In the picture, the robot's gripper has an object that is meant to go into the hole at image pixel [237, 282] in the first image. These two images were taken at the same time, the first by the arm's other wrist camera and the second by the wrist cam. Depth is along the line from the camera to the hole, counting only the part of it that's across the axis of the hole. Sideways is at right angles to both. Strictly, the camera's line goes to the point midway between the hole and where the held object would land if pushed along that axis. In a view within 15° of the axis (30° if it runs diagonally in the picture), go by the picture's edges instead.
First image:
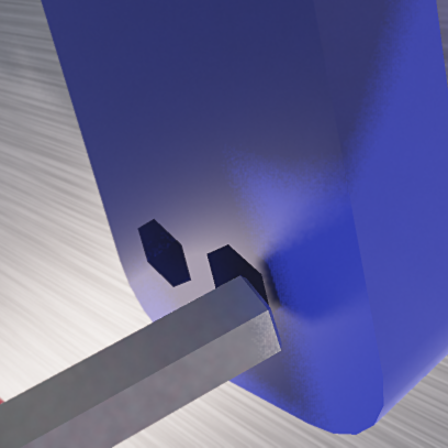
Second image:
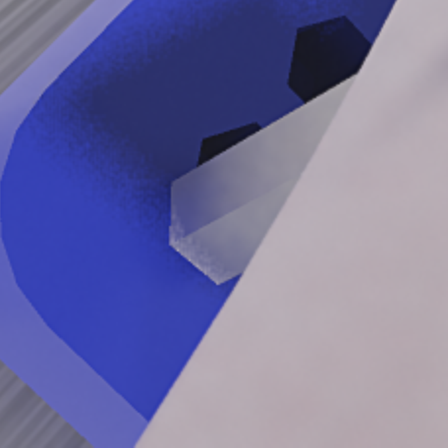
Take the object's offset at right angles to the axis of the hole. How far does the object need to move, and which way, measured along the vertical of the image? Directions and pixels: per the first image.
4 mm toward the top

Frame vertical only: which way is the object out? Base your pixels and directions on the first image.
Toward the bottom

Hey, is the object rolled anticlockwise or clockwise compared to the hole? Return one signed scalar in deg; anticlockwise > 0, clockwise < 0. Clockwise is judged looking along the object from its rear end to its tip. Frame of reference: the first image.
5

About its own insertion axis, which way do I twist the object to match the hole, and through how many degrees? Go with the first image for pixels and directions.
Clockwise, through 5 degrees.

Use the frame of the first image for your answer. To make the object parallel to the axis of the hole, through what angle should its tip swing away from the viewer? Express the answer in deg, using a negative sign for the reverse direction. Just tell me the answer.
12

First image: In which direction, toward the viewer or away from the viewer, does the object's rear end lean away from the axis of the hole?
Away

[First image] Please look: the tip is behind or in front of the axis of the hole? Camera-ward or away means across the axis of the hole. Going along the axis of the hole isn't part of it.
In front

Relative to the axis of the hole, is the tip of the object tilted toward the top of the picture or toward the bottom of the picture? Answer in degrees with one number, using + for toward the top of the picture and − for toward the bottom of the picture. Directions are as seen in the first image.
-7

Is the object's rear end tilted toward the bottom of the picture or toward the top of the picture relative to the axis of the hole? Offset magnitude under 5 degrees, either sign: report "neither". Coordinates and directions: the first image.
Up
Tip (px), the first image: (257, 312)
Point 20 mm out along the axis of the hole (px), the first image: (101, 381)
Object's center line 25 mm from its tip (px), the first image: (48, 428)
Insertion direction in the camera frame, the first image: [0.77, -0.41, 0.50]
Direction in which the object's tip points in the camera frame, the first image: [0.88, -0.40, 0.27]
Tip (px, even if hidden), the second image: (214, 224)
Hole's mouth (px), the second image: (244, 182)
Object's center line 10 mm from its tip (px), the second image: (290, 183)
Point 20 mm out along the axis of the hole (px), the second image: (375, 149)
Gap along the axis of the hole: 3 mm
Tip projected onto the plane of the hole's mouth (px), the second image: (199, 227)
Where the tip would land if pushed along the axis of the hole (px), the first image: (273, 300)
